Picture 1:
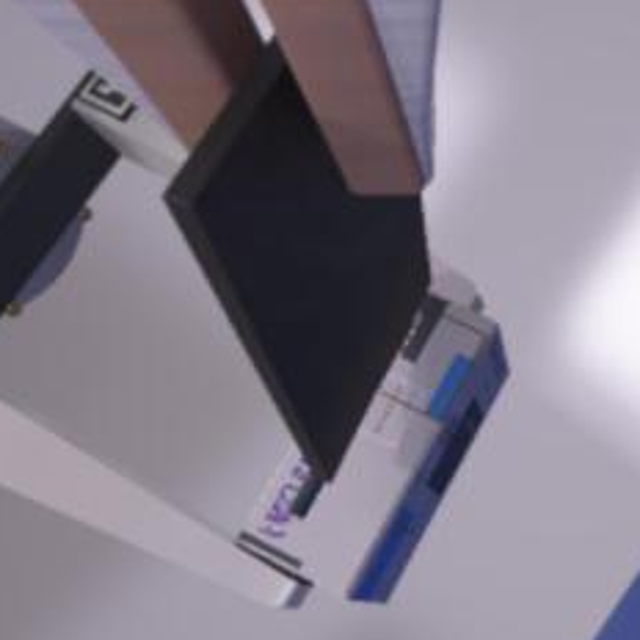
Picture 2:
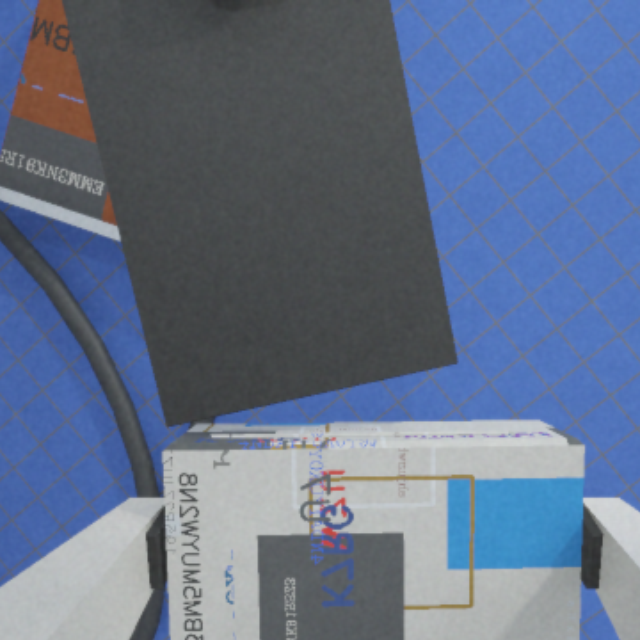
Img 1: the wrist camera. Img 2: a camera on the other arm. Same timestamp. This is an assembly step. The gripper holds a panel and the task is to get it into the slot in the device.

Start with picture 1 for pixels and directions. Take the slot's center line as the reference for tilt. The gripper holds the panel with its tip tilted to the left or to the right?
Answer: The tip is tilted to the left.
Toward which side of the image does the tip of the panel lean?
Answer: Left
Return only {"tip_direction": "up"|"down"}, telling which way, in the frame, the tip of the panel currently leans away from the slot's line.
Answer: {"tip_direction": "down"}
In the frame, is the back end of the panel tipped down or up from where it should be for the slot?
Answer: up
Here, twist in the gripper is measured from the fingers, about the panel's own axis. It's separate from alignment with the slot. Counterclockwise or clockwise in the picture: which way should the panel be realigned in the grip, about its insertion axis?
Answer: counterclockwise
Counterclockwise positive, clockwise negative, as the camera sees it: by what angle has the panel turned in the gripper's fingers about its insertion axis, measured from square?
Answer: -20°
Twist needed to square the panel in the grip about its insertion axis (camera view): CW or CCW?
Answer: CCW
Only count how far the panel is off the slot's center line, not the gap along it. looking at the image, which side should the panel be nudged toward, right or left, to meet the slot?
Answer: left
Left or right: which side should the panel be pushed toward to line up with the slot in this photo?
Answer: left
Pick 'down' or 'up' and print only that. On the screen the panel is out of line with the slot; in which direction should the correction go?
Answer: down
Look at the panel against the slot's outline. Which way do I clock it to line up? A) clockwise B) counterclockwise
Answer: A
